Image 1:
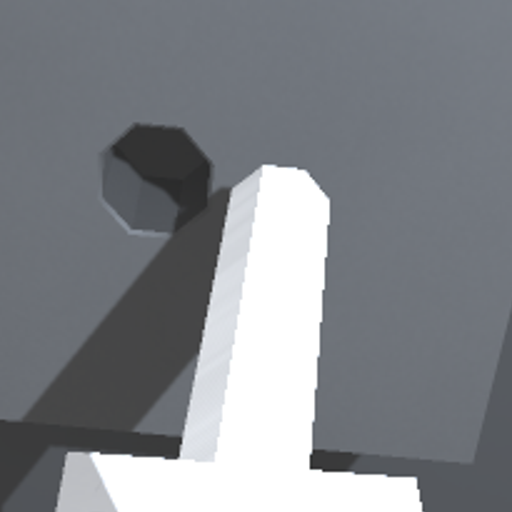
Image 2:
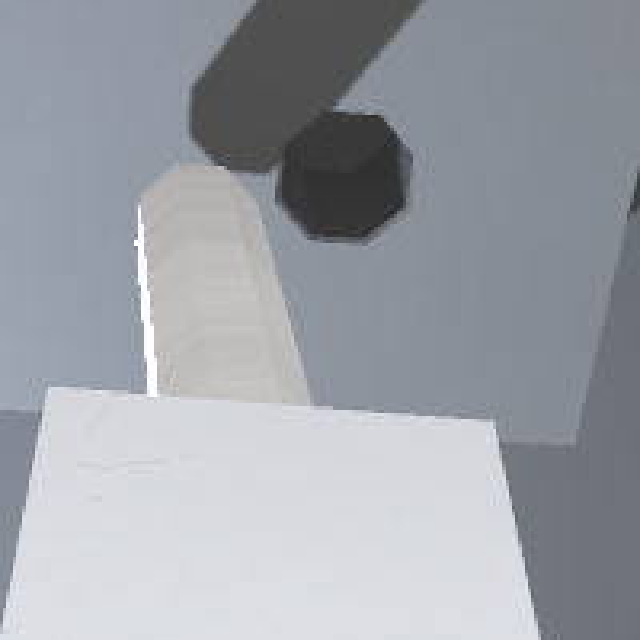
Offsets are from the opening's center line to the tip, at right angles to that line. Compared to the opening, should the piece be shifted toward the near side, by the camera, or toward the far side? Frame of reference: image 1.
Toward the far side, 1.6 mm.
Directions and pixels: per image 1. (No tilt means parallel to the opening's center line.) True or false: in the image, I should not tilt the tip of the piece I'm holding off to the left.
False
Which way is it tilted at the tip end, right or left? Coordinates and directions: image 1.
right
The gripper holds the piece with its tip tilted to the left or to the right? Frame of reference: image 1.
The tip is tilted to the right.
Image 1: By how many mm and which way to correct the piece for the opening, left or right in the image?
13.0 mm left
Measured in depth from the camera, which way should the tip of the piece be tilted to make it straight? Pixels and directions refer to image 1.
Away from the camera
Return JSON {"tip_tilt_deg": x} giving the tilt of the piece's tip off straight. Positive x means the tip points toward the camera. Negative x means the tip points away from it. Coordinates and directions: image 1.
{"tip_tilt_deg": 4.1}
